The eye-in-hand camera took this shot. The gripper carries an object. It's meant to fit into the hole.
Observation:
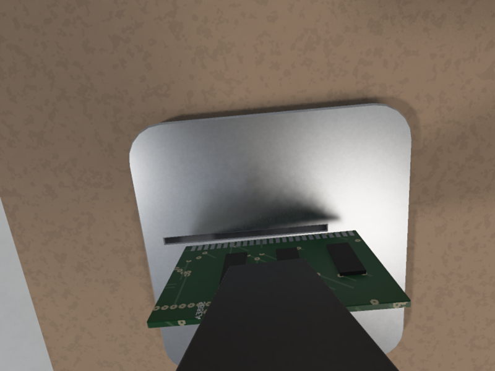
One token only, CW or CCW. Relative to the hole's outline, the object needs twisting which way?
CW
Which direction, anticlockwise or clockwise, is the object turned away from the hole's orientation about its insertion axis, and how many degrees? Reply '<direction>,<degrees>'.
anticlockwise,2
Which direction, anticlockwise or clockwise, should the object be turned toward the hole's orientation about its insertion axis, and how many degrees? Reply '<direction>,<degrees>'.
clockwise,2
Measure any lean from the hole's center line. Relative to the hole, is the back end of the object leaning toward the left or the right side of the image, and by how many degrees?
Toward the left side, 2 degrees
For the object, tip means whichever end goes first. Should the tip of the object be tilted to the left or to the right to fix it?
The tip should be tilted to the left.
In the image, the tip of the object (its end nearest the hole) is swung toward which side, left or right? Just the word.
right
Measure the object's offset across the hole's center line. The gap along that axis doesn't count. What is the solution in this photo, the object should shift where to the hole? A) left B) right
A
